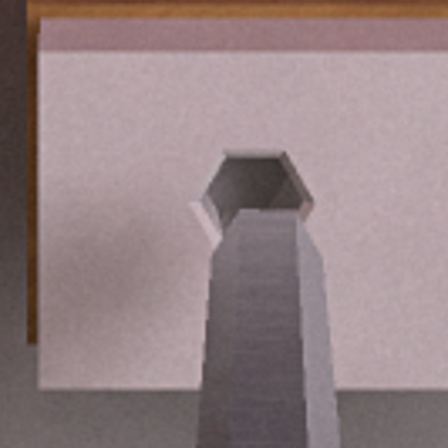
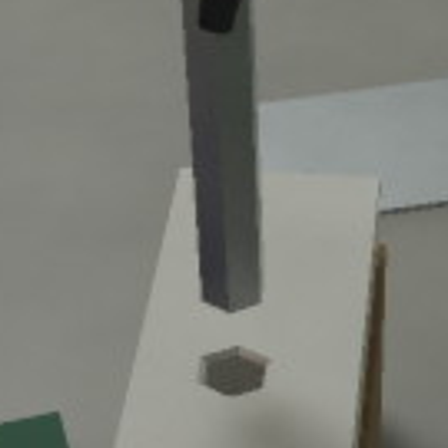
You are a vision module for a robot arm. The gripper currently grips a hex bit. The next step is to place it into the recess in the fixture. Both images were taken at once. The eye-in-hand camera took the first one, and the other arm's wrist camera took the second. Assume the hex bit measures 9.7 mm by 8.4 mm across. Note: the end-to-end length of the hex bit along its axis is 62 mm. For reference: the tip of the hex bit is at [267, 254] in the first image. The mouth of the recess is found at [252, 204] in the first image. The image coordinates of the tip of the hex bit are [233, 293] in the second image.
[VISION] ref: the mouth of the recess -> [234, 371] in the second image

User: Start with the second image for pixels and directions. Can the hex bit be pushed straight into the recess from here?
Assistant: Not yet. Swing the hex bit's rear end 5° further from the camera, pivoting on its tip. Then guide it straight in.
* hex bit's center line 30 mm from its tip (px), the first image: [267, 387]
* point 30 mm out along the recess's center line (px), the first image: [286, 318]
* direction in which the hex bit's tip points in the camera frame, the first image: [0.09, -0.08, 0.99]
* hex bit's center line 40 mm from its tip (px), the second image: [221, 67]
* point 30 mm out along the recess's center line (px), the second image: [230, 203]
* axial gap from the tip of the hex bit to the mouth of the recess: 14 mm
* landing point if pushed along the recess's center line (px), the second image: [235, 371]
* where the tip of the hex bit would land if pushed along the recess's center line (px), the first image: [252, 204]
